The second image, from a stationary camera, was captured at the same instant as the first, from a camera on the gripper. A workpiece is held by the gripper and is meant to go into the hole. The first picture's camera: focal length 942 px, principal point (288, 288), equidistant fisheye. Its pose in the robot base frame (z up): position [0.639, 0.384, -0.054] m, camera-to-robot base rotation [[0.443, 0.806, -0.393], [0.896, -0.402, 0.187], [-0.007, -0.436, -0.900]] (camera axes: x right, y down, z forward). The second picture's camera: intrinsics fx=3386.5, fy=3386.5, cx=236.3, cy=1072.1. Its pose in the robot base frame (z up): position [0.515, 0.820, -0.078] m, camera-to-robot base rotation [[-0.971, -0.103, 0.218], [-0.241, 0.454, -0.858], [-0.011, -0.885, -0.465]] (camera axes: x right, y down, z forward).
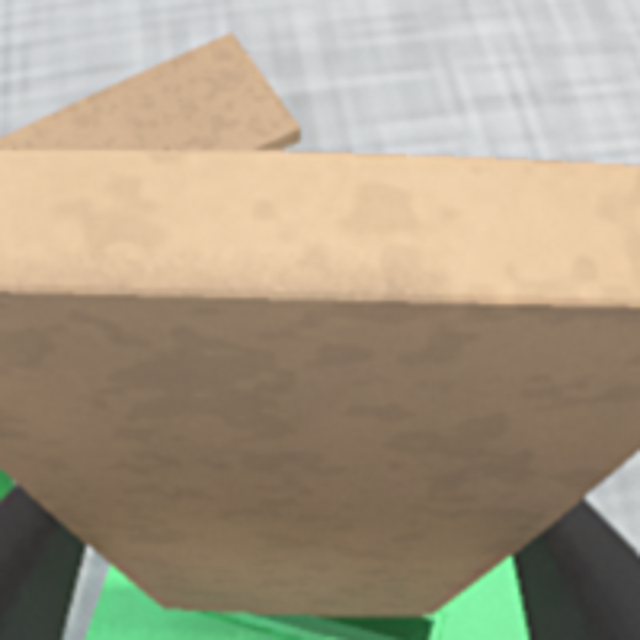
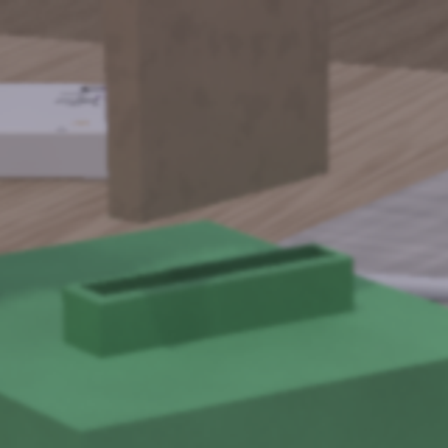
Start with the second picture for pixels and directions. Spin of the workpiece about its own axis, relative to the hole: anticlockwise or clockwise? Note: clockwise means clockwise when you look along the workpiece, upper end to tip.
Anticlockwise
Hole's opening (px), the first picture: (307, 608)
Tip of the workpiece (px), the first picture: (298, 593)
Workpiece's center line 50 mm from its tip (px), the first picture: (300, 518)
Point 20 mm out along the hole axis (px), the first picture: (309, 590)
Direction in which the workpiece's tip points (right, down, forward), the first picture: [0.01, 0.44, 0.90]
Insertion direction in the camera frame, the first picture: [0.01, 0.44, 0.90]
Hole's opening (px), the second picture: (209, 270)
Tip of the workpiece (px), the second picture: (220, 195)
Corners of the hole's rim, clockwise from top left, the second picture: (76, 285), (311, 244), (339, 254), (102, 296)
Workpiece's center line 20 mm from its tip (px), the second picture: (218, 37)
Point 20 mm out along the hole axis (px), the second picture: (207, 115)
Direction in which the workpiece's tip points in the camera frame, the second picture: [0.01, 0.89, 0.47]
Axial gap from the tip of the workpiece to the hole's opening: 9.6 mm
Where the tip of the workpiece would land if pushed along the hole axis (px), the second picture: (221, 269)
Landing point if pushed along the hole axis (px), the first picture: (298, 601)

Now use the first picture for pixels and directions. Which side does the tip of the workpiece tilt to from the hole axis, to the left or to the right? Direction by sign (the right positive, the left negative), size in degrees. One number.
0
